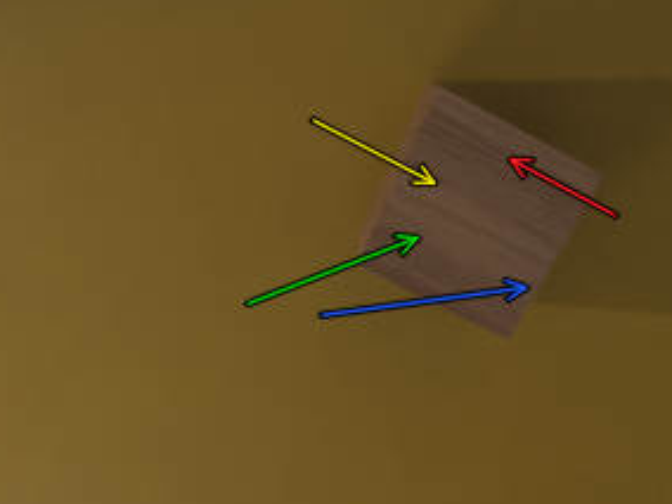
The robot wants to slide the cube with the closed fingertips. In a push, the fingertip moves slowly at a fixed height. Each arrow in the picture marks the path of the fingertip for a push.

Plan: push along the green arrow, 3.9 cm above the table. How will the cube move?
It slides along with almost no turn.
